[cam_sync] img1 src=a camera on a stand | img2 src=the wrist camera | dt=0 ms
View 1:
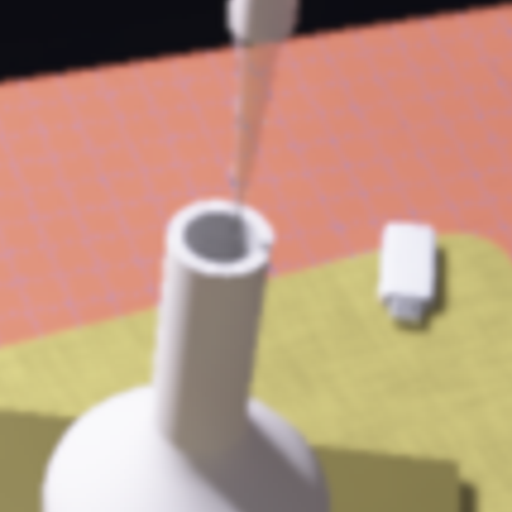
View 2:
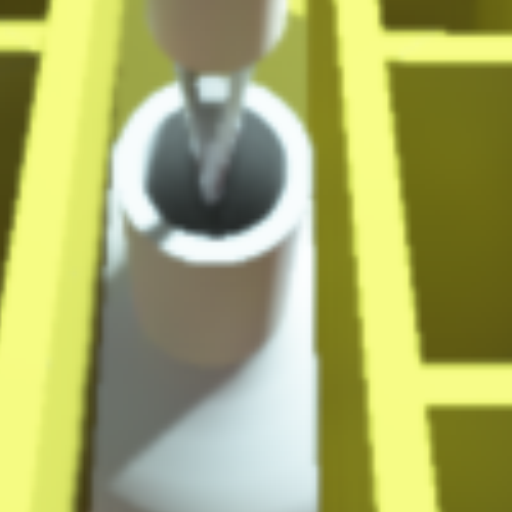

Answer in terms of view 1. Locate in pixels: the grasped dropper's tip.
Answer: (235, 233)
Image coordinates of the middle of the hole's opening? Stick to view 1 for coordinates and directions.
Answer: (220, 237)
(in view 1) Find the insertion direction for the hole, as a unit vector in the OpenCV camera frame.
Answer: [-0.06, 0.64, 0.76]
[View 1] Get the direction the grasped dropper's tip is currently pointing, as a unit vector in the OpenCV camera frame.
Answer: [-0.06, 0.64, 0.76]
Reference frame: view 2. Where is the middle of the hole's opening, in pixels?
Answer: (214, 168)
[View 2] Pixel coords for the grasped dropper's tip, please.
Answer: (211, 195)
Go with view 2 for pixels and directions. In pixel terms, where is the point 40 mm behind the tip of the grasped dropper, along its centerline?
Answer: (214, 56)
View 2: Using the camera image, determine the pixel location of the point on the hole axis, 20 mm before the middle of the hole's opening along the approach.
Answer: (216, 103)
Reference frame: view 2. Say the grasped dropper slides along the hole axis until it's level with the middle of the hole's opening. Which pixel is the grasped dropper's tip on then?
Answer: (211, 196)
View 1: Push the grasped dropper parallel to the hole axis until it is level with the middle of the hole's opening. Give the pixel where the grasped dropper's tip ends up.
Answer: (235, 234)
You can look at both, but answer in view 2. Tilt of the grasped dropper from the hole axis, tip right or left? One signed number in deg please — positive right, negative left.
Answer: 0
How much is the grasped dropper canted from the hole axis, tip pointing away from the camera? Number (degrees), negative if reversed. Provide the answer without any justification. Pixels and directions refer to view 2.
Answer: 0
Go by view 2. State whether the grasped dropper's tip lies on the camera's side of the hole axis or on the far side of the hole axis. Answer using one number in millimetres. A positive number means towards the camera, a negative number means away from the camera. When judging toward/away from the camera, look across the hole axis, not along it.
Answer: 3.0
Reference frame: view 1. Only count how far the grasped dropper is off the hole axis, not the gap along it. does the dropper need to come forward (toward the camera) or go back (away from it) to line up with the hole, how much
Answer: forward, 1.4 mm
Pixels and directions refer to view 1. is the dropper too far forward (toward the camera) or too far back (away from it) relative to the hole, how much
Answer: too far back, 1.4 mm
